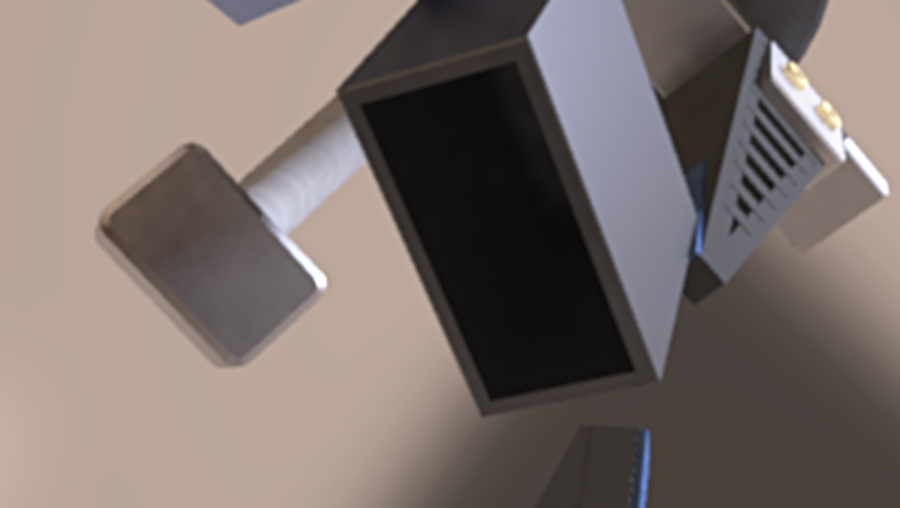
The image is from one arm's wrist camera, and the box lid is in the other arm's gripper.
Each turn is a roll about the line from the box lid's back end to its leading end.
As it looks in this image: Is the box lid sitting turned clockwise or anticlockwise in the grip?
Clockwise

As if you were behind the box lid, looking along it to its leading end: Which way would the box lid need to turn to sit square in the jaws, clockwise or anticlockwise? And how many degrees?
22° clockwise

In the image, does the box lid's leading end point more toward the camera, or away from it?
Toward
